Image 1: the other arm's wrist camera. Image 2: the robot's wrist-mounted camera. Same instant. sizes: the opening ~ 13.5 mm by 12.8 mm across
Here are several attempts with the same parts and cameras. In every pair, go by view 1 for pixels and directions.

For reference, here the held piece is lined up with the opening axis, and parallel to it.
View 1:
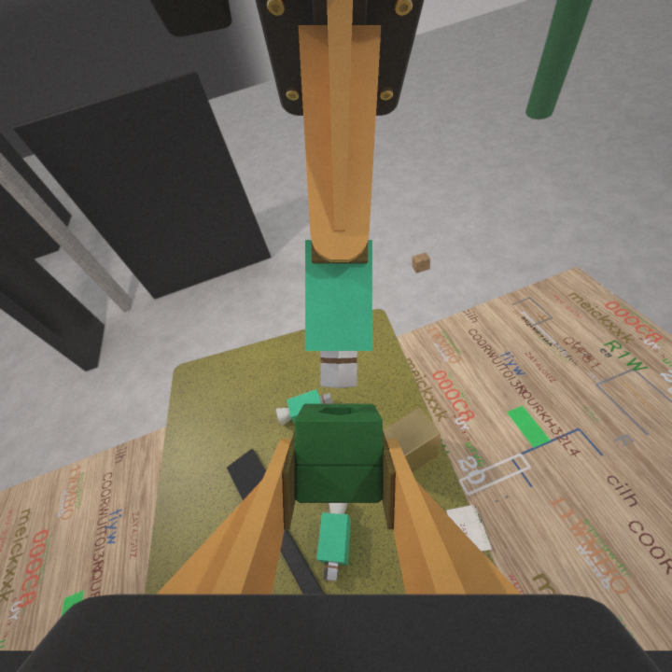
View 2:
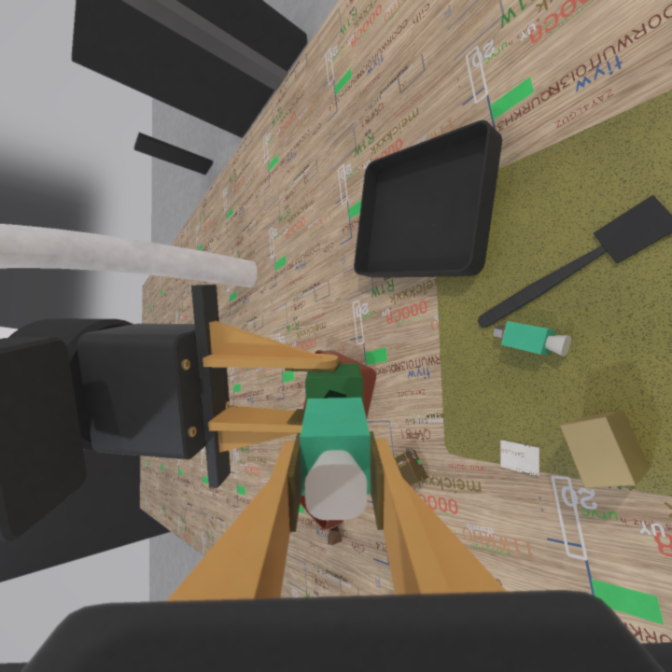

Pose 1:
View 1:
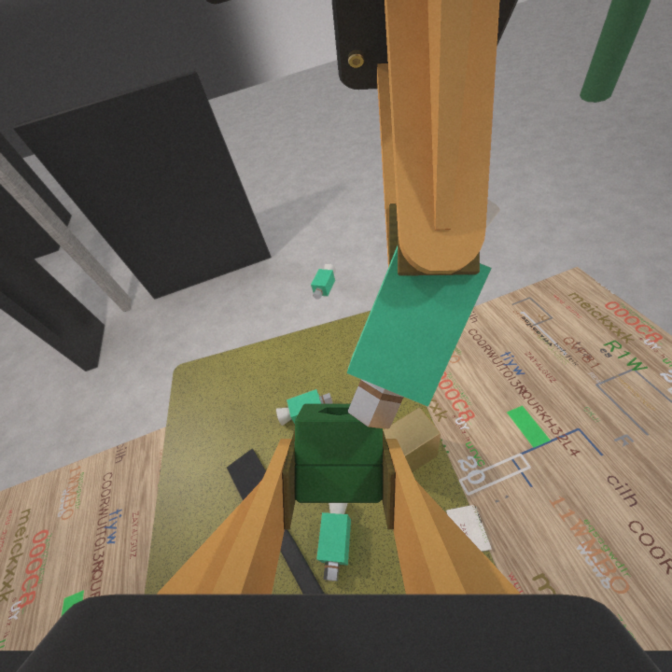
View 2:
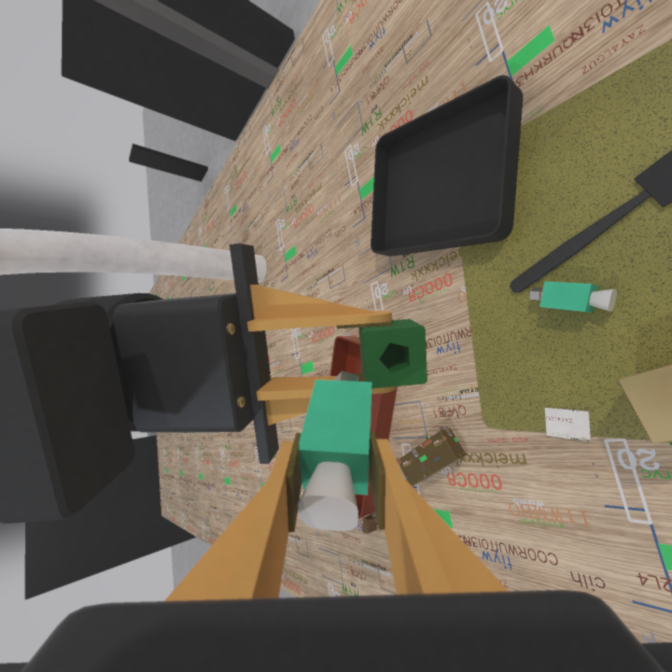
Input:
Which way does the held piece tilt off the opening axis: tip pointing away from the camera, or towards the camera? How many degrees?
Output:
9° away
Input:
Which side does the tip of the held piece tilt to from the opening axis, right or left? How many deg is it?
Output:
22° left
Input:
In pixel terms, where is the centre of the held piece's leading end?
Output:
[368, 418]
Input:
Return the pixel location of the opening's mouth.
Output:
[338, 410]
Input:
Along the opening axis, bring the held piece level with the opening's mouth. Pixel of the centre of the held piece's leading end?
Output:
[368, 427]
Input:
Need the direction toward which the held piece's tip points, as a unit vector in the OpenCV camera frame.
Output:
[-0.37, 0.92, 0.15]

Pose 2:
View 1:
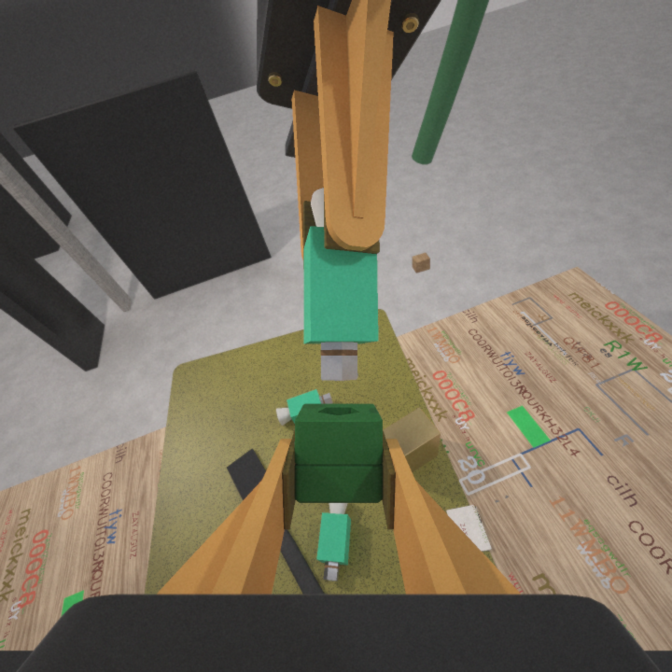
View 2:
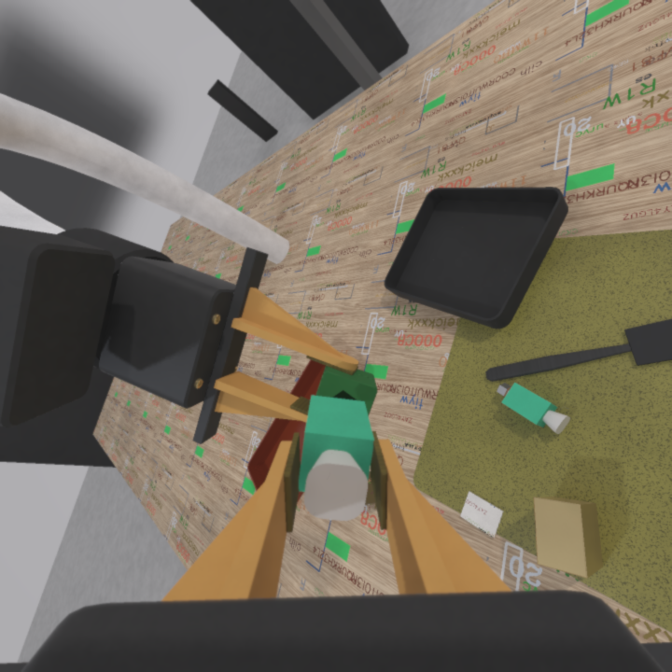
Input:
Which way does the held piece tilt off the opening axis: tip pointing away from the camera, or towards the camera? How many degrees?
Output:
3° towards
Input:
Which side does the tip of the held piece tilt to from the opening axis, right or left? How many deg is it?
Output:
0°
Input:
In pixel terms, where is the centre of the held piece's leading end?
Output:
[338, 379]
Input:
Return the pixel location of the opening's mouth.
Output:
[338, 410]
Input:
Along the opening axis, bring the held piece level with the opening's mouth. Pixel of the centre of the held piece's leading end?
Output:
[338, 413]
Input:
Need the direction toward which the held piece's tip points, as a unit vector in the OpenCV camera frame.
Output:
[0.01, 1.00, -0.06]

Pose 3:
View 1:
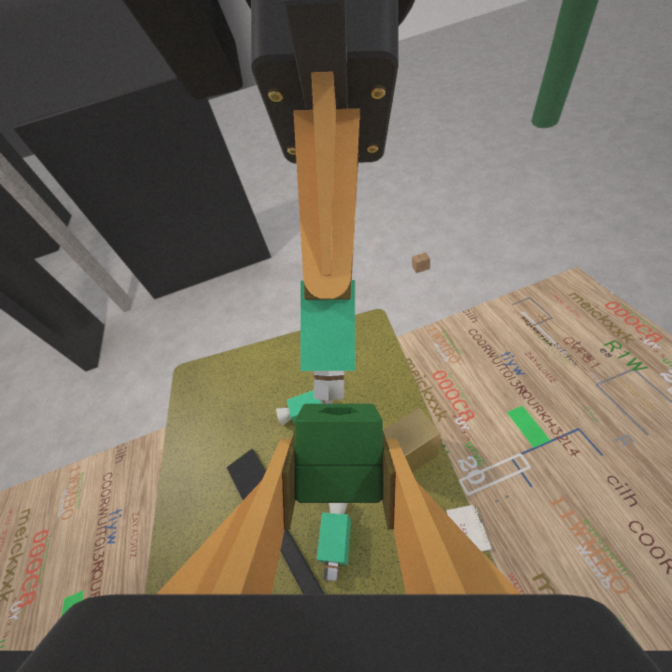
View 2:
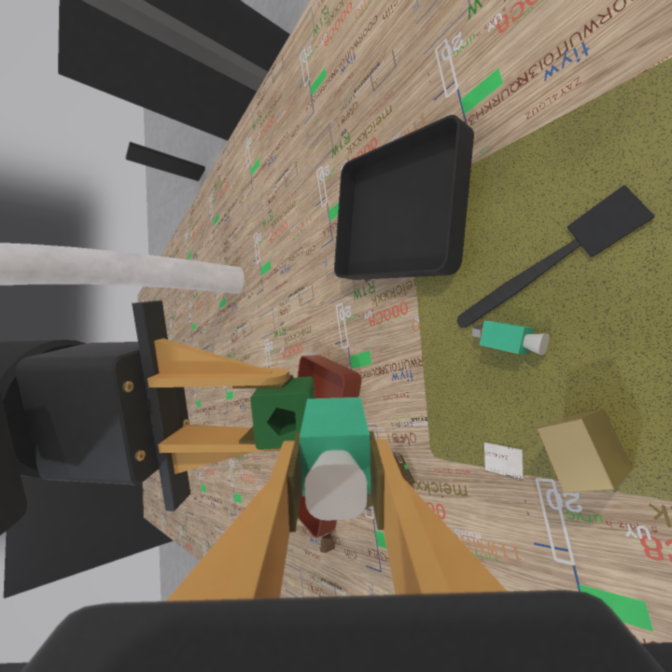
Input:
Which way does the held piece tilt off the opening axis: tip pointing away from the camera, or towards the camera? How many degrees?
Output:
0°
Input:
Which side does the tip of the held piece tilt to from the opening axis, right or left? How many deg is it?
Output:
0°
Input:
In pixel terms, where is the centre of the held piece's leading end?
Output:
[329, 398]
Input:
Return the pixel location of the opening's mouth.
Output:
[338, 410]
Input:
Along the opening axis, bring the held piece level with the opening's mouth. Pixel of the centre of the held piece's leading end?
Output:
[329, 398]
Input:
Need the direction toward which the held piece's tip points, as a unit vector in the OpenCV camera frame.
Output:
[0.00, 1.00, -0.01]
